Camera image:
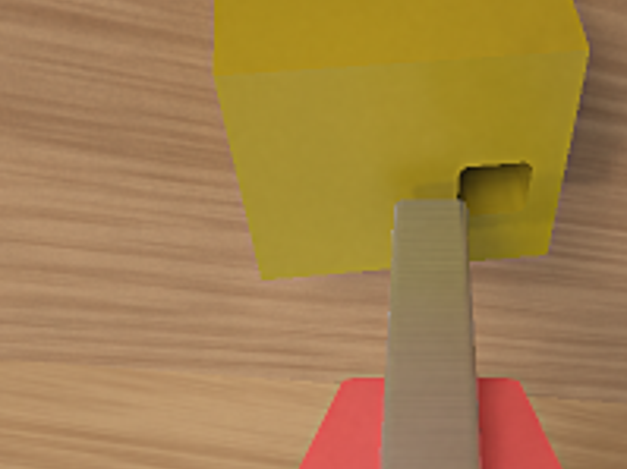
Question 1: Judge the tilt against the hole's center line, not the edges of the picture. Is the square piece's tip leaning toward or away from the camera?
It's leaning away from the camera.
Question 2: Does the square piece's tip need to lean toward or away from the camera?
It needs to lean toward the camera.
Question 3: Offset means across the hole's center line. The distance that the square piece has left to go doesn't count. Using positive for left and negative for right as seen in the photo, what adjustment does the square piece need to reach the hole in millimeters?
-11.4 mm
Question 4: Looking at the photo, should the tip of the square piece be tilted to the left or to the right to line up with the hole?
To the left.
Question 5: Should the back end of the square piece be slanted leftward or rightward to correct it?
It should be slanted rightward.
